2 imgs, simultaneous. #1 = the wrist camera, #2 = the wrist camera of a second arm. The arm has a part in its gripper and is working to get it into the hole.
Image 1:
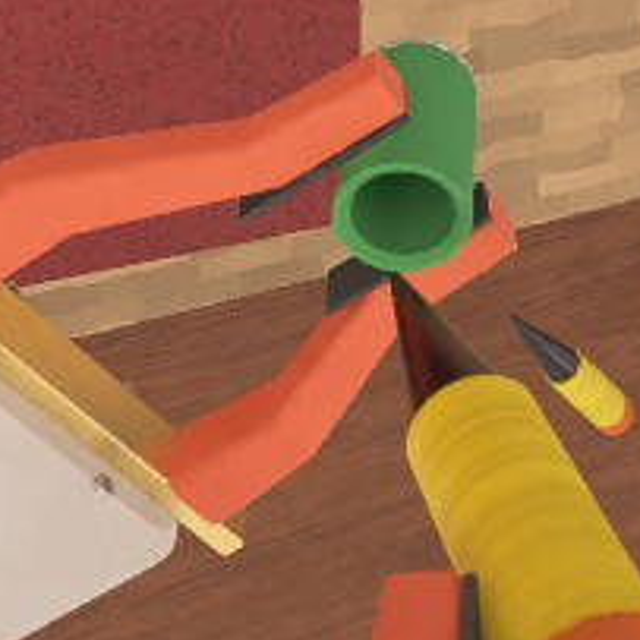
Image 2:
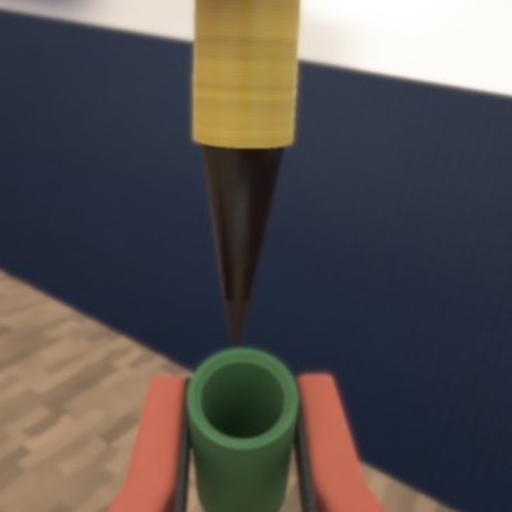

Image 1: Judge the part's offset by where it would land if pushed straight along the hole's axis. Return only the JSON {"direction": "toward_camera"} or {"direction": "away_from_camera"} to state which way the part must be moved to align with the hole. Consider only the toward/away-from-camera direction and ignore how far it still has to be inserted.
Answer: {"direction": "away_from_camera"}
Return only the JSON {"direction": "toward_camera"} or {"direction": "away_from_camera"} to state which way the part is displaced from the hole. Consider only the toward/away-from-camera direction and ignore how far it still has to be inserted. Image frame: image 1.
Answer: {"direction": "toward_camera"}
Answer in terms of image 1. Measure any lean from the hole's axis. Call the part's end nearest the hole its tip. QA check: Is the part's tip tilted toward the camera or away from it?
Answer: The tip is tilted 12.3° away from the camera.
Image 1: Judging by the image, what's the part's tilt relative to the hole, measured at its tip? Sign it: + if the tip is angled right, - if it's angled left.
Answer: -17.7°
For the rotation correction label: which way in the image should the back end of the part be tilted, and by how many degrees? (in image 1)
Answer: Left, 17.7°
